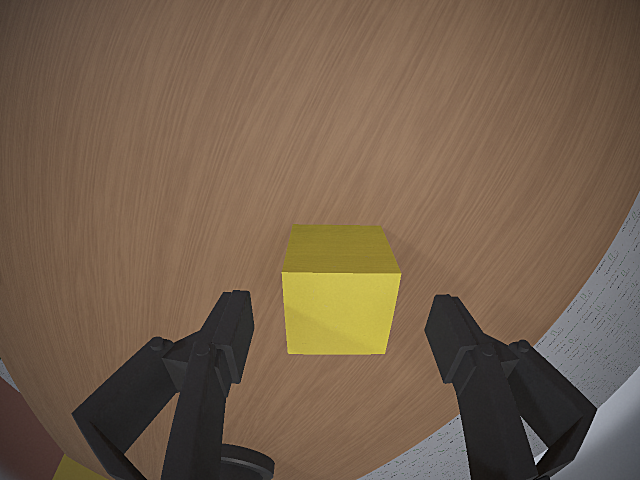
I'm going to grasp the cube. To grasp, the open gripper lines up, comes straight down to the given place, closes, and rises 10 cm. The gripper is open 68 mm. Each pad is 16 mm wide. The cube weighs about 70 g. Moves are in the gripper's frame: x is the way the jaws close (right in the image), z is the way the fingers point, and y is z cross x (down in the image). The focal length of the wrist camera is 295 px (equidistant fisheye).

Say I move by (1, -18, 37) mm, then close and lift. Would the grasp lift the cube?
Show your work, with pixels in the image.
Open fingertips: (267, 226) and (414, 231)
Their height above the table: 9 mm
Way in: clear.
The fingers overlap it by 34 mm from their tips.
Width at the pads: 42 mm
Once gripped, the pads press on it head-on.
Weight: about 70 g
Center of mass: (337, 287), 20 mm horizontally from the middle of where it's gripped
The pads can hold that.
Answer: Yes
